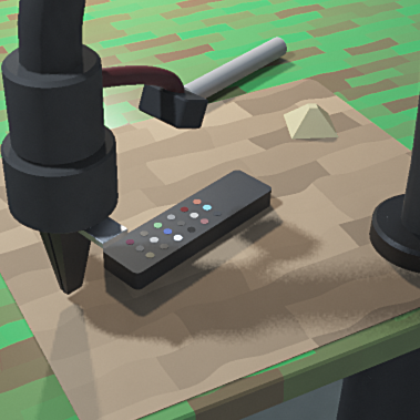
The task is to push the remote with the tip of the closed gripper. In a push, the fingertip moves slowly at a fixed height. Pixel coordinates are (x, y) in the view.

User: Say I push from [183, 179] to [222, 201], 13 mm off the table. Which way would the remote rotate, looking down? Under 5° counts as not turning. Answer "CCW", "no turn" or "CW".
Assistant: CW
